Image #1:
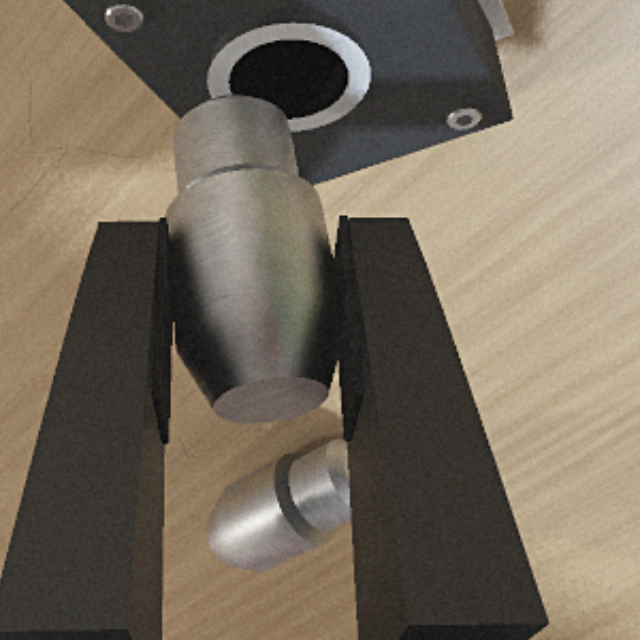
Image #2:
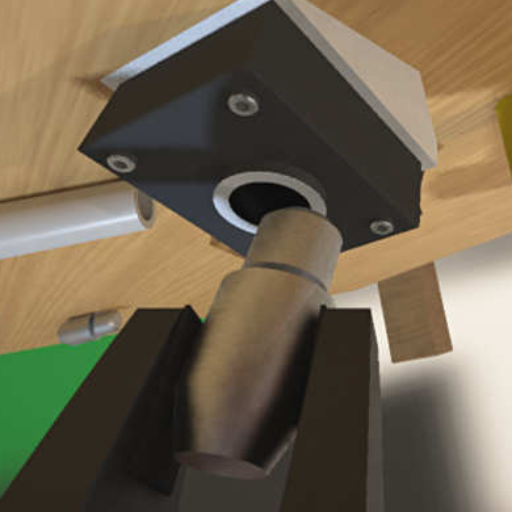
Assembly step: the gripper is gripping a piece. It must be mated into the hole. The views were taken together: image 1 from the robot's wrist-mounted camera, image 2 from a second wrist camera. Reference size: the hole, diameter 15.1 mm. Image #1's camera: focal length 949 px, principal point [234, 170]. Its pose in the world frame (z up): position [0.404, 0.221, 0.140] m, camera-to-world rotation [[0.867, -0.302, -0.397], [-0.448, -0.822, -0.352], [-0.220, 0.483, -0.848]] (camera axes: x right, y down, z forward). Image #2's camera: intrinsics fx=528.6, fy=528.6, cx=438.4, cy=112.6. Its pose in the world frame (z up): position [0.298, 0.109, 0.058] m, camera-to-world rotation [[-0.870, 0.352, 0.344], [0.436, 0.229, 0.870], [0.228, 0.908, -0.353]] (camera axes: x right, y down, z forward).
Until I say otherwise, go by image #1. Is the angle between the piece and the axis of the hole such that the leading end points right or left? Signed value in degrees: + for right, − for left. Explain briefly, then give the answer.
Leading end at [228, 121]
30 mm back along its center line: [262, 341]
If it were straight, that would be at [231, 342]
The difference has a component of 31.0 px right
At about 9.47 px/mm, that's 31.0 / 9.47 = 3.3 mm
Its rear end leans asin(3.3 / 30) = 6° that way, so its leading end points left
Final answer: -6
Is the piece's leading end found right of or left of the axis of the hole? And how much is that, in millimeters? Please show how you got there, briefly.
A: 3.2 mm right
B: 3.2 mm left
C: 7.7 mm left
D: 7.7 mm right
Leading end at [228, 121], hole at [288, 80]
Gap along the axis ≈ 5.0 mm
Pushed straight in, it lands at [228, 90]
Its miss has a component of 60.6 px left
Scale that way ≈ 7.92 px/mm
Offset = 60.6 / 7.92 = 7.7 mm
Final answer: C
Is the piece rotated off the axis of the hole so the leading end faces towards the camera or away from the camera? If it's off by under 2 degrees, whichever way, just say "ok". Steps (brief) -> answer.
If it were straight, the piece would be seen about 51° from end-on
It's seen about 52° from end-on
Its rear end leans 52 - 51 = 1° away from the camera, so its leading end points towards the camera
Final answer: ok
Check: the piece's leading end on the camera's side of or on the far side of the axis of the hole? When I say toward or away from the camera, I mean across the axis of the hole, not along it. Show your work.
Image #1: leading end at [228, 121], hole at [288, 80]
Image #2: leading end at [305, 224], hole at [270, 206]
Let g be the gap along the axis, d the offset away from image #1's camera, and s the offset to the right in image #1
s ≈ -7.6 mm
In image #1 it looks 4.4 mm out along the axis: 0.75 g + 0.66 d + 0.03 s = 4.4
In image #2 it looks 1.7 mm out along the axis: 0.83 g - 0.51 d + 0.22 s = 1.7
Solving: g = 4.9 mm, d = 1.4 mm
Final answer: far side
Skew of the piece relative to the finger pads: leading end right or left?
left
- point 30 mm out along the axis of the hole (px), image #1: [301, 292]
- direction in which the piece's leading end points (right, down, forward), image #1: [-0.12, -0.81, 0.58]
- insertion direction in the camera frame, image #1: [-0.01, -0.81, 0.59]
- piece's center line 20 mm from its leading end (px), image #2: [266, 336]
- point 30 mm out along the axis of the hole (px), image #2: [223, 377]
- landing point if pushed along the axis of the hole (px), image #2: [310, 201]
